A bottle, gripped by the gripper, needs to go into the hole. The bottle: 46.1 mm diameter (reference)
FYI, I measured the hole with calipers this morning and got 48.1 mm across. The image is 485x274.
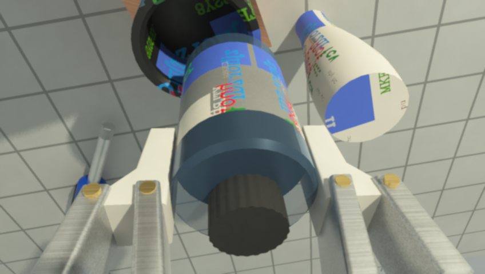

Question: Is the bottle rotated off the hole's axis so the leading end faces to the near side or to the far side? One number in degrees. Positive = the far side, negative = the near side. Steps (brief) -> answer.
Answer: Leading end at [232, 77]
50 mm back along its center line: [239, 142]
If it were straight, that would be at [242, 143]
The difference has a component of 1.4 px to the near side
At about 2.04 px/mm, that's 1.4 / 2.04 = 0.7 mm
Its rear end leans asin(0.7 / 50) = 1° that way, so its leading end points to the far side
Answer: +1
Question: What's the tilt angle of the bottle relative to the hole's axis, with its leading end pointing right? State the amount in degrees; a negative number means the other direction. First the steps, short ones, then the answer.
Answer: Leading end at [232, 77]
50 mm back along its center line: [239, 142]
If it were straight, that would be at [242, 143]
The difference has a component of 2.6 px left
At about 2.69 px/mm, that's 2.6 / 2.69 = 1.0 mm
Its rear end leans asin(1.0 / 50) = 1° that way, so its leading end points right
Answer: +1
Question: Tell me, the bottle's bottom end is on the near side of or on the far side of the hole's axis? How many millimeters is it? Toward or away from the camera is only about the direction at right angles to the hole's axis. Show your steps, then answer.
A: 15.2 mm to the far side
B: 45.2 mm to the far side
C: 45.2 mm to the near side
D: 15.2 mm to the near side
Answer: Leading end at [232, 77], hole at [197, 46]
Gap along the axis ≈ 3.4 mm
Pushed straight in, it lands at [231, 73]
Its miss has a component of 29.0 px to the far side
Scale that way ≈ 1.91 px/mm
Offset = 29.0 / 1.91 = 15.2 mm
Answer: A
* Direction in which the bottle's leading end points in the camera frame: [-0.08, -0.61, 0.78]
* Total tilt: 1°
